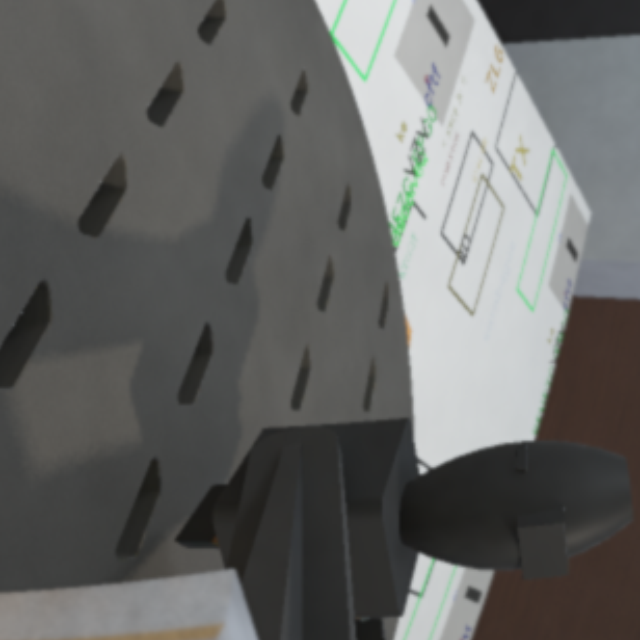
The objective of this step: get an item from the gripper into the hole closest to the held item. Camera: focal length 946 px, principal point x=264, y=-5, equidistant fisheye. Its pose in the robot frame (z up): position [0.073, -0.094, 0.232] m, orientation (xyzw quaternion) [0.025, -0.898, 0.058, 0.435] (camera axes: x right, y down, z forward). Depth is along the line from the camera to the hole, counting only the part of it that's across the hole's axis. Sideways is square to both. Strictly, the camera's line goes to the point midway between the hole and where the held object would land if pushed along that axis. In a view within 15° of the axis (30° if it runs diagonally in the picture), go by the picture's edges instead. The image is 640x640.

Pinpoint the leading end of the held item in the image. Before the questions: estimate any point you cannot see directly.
x=196, y=519
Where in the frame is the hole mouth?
x=142, y=512
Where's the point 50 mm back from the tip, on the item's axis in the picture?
x=466, y=508
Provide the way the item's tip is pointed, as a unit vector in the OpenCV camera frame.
[-0.94, 0.19, 0.27]
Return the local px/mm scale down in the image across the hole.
5.0
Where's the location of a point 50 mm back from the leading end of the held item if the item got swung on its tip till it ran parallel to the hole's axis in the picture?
x=462, y=505
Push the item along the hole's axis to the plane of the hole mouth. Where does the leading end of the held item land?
x=147, y=519
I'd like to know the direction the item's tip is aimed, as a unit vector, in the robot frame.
[0.36, 0.15, -0.92]
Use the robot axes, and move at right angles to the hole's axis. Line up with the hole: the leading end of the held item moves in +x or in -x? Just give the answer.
+x
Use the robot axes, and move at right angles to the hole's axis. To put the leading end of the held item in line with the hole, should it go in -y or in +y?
-y
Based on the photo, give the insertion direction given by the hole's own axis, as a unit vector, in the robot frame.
[0.29, 0.19, -0.94]
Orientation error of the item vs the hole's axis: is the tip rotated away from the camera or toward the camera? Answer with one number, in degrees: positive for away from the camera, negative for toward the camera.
-4.9
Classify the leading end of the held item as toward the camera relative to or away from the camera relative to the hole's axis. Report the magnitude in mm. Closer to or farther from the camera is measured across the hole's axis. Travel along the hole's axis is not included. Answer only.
away, 1.8 mm
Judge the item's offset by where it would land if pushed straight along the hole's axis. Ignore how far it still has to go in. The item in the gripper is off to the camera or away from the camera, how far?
Away from the camera, 1.8 mm.
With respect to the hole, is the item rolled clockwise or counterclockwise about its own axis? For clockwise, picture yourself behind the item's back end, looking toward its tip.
clockwise
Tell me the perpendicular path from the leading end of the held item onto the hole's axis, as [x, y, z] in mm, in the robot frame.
[1.3, -1.9, 0.0]
